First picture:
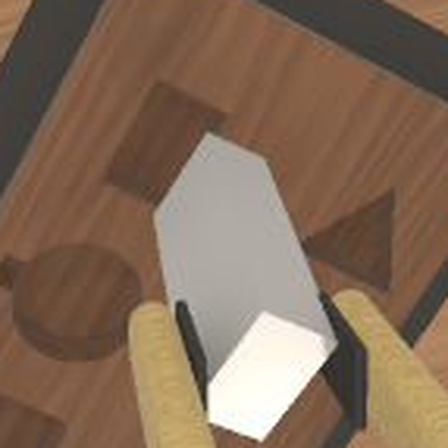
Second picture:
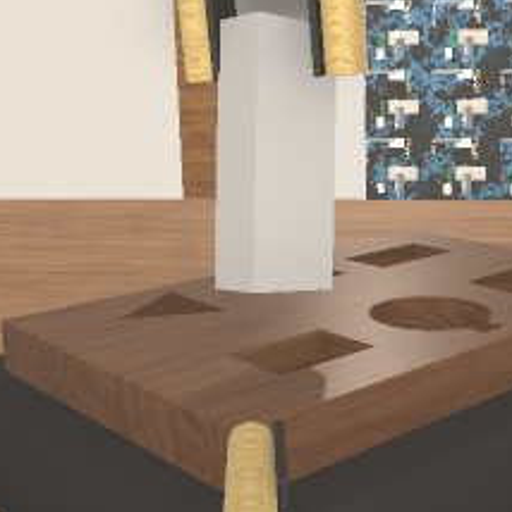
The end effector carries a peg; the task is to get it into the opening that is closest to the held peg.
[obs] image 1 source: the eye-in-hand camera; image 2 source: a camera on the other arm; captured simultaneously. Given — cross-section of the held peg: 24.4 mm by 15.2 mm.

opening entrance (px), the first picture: (165, 149)
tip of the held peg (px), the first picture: (208, 187)
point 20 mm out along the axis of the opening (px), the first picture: (172, 177)
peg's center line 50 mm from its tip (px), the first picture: (247, 326)
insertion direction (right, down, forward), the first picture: [-0.05, -0.29, 0.95]
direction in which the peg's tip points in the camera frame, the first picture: [-0.07, -0.46, 0.88]
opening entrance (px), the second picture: (301, 350)
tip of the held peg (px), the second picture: (274, 288)
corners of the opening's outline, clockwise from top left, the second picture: (231, 355), (319, 330), (370, 346), (281, 374)
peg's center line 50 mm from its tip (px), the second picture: (277, 82)
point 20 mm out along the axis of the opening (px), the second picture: (300, 269)
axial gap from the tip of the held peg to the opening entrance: 13.4 mm
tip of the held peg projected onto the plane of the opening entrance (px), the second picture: (275, 341)
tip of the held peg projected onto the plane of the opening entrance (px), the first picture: (201, 168)

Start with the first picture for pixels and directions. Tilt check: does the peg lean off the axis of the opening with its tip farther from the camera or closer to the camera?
closer

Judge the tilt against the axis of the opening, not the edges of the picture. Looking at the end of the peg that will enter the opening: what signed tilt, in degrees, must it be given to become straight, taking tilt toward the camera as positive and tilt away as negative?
-10.3°

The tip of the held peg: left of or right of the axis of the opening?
right

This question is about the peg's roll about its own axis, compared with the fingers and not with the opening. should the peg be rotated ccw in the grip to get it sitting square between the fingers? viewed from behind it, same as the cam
yes

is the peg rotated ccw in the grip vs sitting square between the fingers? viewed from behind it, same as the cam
no

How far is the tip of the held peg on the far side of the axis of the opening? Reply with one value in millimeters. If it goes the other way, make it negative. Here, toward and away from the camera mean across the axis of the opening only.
7.3

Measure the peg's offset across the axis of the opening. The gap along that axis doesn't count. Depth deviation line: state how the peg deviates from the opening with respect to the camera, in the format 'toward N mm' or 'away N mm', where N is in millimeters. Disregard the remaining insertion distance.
away 7.3 mm

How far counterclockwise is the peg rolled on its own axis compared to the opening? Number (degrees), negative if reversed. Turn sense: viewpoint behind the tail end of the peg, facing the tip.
-0.2

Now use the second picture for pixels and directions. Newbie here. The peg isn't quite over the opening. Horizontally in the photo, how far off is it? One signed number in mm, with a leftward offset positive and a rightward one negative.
+6.2 mm

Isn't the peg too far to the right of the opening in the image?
No
